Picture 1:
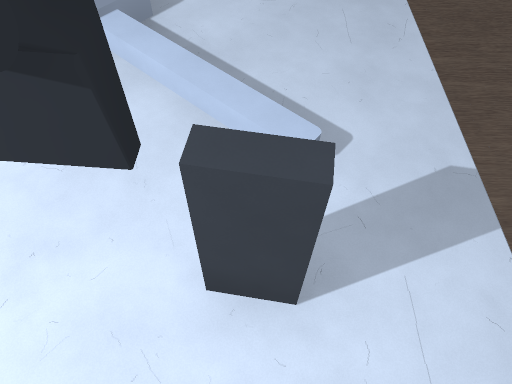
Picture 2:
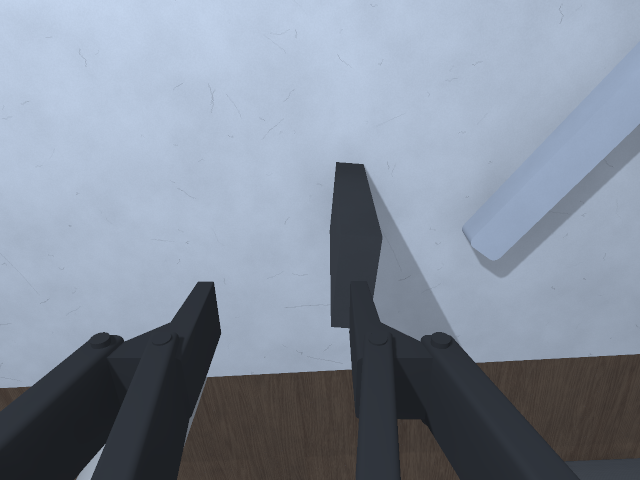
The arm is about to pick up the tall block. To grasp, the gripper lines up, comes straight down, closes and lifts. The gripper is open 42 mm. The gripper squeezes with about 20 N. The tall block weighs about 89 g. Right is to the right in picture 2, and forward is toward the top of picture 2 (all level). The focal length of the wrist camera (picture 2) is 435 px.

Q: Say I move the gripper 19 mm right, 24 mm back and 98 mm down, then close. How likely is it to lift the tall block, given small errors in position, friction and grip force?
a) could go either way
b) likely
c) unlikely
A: b

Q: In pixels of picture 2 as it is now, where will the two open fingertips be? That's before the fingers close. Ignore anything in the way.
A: (297, 240) and (375, 239)

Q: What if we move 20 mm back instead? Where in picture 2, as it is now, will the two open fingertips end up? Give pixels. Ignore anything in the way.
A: (224, 358) and (347, 358)

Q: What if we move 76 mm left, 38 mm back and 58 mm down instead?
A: (95, 302) and (182, 302)

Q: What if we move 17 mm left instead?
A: (164, 308) and (295, 307)

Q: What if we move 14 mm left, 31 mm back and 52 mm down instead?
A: (220, 297) and (312, 297)

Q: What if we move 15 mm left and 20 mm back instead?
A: (180, 355) and (304, 355)

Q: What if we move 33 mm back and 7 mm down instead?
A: (231, 372) and (346, 372)
